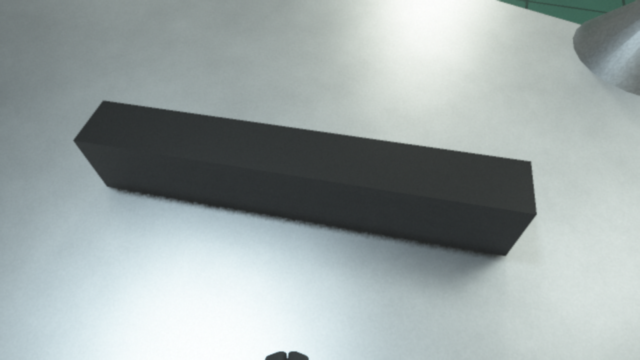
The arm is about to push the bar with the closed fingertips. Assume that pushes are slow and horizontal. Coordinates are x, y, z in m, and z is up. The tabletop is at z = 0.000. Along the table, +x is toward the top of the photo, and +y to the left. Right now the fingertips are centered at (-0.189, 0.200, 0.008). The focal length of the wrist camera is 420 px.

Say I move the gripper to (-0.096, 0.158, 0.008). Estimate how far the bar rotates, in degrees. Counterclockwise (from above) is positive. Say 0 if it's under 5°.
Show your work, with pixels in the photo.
The push goes from (287, 358) to (412, 92).
In the photo, it goes mostly up.
The center of mass is at (296, 175). Projected to the push's height, it's at (297, 182).
The push's line passes right of the center of mass.
Pushing up, right of the center of mass, turns it counterclockwise.
Answer: 41
